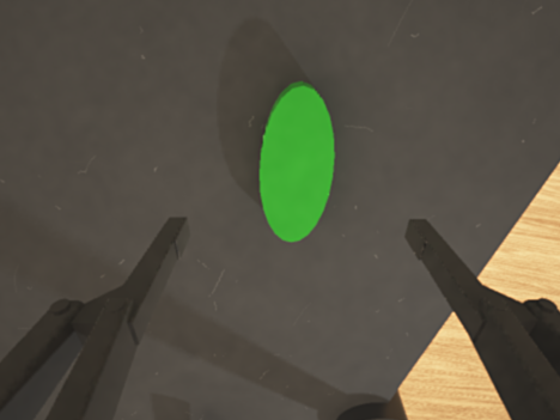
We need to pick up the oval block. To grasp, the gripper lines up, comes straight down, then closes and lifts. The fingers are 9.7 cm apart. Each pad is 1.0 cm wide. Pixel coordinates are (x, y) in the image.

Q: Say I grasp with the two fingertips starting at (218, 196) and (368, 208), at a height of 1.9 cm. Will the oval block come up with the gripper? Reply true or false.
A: false
